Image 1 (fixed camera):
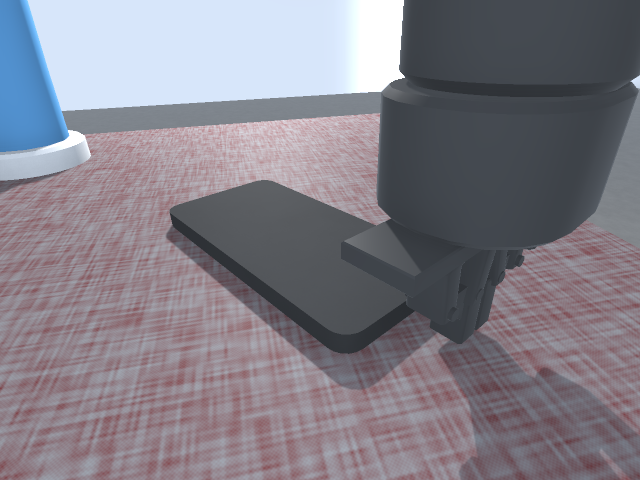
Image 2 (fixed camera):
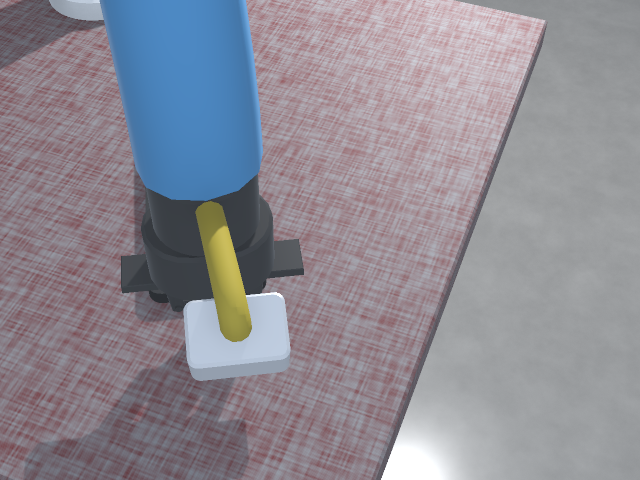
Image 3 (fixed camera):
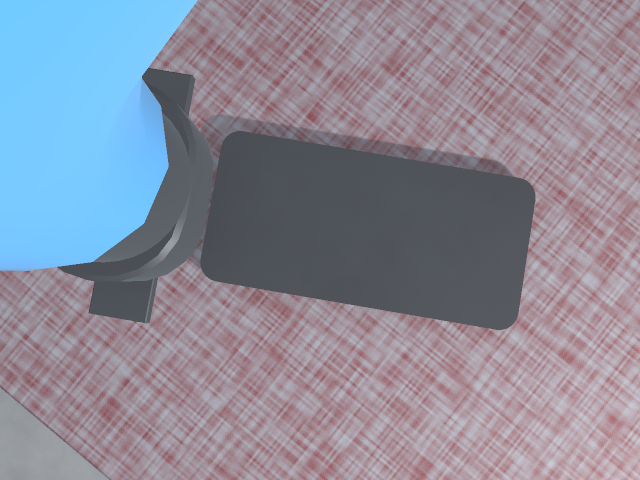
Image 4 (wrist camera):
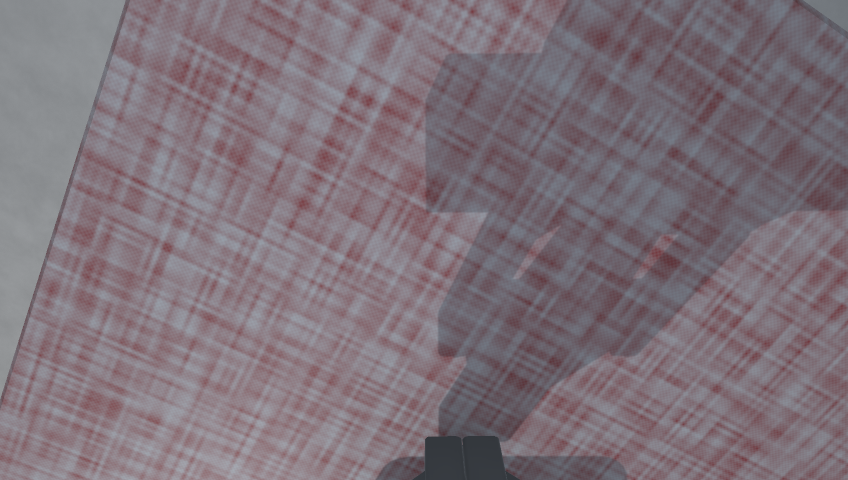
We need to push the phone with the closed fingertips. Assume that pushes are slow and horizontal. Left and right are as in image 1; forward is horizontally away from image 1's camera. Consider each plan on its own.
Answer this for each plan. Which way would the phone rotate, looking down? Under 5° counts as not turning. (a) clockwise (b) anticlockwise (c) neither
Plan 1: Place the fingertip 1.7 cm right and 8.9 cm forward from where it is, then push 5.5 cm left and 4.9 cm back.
a
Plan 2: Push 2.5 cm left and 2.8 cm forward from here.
c
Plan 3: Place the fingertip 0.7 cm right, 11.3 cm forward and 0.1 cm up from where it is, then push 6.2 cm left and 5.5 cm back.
a
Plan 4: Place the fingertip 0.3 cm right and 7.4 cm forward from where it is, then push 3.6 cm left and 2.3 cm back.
a
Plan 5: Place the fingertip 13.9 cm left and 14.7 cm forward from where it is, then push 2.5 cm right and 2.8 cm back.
c
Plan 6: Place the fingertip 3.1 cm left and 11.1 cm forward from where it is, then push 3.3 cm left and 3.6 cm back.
c
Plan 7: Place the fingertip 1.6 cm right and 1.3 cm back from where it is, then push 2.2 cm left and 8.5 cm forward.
b
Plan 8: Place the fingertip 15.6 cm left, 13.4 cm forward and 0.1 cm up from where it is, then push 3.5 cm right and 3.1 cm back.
c
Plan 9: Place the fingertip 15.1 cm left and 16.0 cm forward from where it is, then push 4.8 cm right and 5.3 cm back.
c
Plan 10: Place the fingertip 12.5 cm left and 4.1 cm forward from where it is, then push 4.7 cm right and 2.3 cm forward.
c
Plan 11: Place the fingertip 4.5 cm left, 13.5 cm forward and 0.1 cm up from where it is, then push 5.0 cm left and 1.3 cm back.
b
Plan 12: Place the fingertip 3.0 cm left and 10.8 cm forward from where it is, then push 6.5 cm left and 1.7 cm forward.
b
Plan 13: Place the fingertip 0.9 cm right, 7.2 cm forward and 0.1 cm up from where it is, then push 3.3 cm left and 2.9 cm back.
a
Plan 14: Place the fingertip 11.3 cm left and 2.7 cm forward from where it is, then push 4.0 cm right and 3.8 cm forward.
c
